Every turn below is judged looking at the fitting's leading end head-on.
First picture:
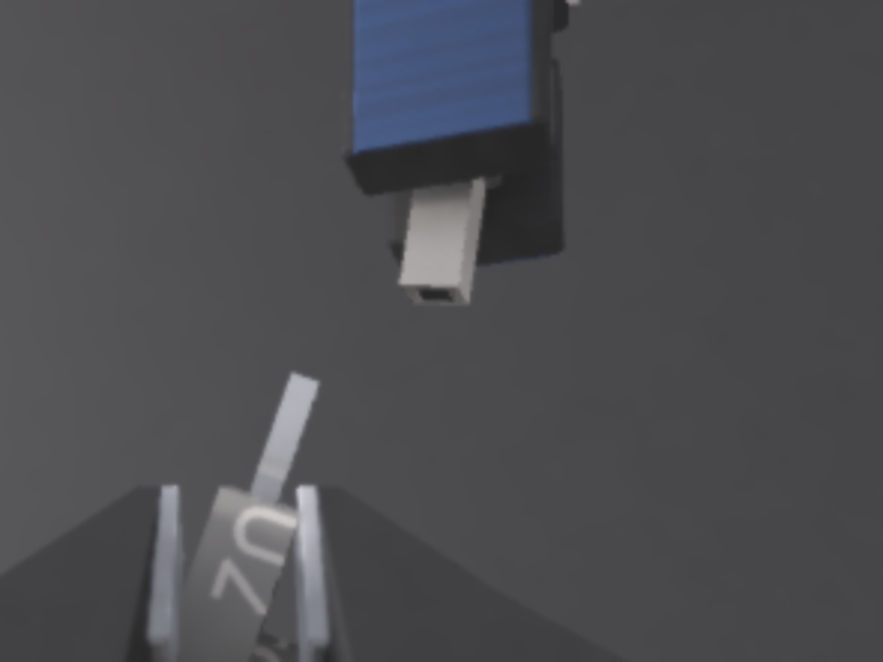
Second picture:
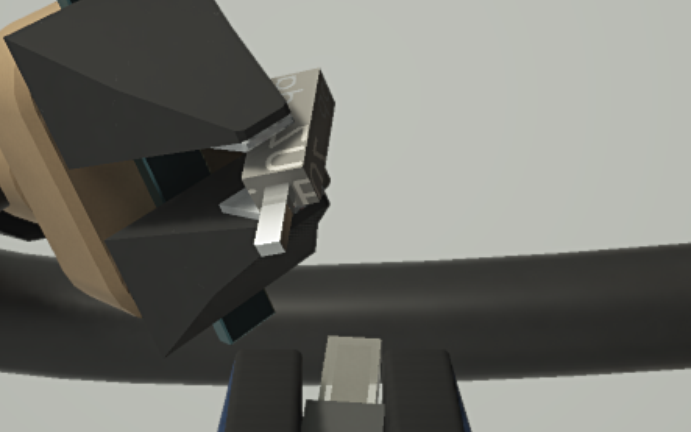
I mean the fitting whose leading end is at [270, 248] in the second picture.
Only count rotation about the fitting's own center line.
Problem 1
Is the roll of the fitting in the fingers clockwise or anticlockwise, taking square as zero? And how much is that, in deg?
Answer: clockwise, 6°
